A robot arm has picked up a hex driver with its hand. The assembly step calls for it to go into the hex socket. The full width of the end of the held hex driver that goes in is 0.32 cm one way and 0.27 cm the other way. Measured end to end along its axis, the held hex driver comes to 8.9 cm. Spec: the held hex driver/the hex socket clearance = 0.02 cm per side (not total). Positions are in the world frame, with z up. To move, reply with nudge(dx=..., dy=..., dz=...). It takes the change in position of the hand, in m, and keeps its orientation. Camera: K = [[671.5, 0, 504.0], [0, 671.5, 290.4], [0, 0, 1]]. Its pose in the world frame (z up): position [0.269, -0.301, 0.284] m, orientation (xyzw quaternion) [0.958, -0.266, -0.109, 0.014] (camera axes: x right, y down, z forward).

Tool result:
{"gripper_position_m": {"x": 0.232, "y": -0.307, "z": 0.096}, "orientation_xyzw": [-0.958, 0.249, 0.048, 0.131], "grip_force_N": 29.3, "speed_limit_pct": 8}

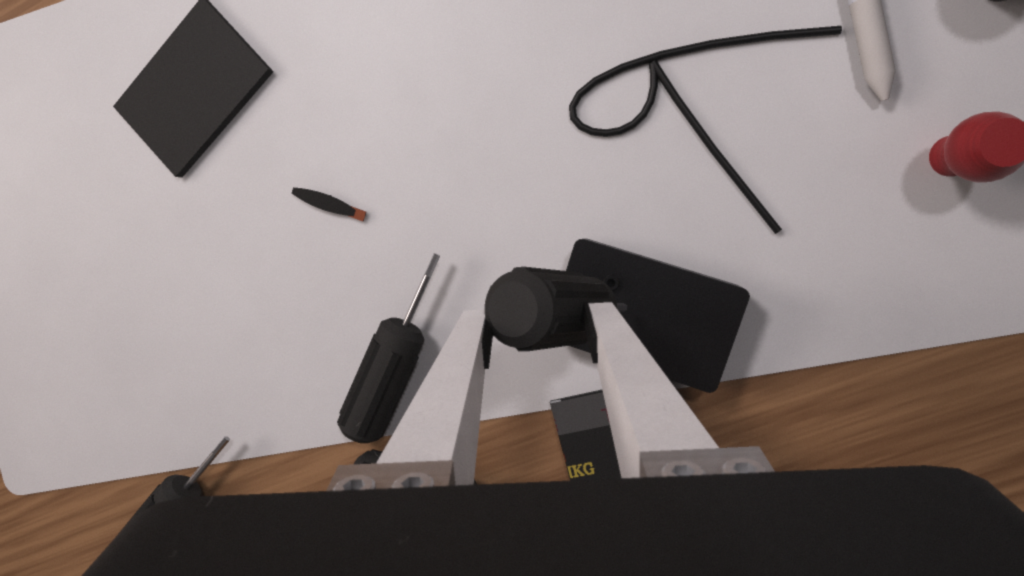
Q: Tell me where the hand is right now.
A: {"x": 0.232, "y": -0.307, "z": 0.096}

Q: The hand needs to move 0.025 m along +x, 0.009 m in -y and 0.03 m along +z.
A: nudge(dx=0.025, dy=-0.009, dz=0.030)

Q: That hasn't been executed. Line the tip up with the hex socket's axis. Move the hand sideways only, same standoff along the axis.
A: nudge(dx=0.000, dy=0.010, dz=0.000)
